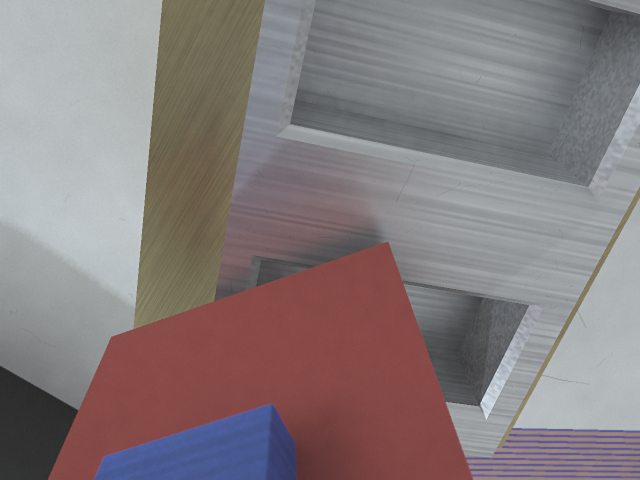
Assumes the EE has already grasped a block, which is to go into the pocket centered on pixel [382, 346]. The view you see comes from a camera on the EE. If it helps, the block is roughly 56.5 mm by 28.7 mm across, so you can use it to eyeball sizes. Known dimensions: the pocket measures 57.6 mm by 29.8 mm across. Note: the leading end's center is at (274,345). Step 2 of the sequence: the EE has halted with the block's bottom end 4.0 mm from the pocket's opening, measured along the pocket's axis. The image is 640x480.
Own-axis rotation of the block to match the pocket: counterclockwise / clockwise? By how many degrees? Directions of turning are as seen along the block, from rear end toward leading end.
clockwise, 33°
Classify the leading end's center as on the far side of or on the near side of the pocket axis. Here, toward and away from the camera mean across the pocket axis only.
near side
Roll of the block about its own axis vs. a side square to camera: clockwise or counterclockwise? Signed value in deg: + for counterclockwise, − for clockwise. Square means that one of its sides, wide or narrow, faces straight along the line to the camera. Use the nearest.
23
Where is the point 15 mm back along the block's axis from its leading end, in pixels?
(273,400)
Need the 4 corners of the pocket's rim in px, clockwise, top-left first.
(260,265), (533,310), (481,412), (236,380)
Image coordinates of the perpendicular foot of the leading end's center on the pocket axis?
(385,358)
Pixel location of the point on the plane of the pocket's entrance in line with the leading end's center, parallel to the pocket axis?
(274,333)
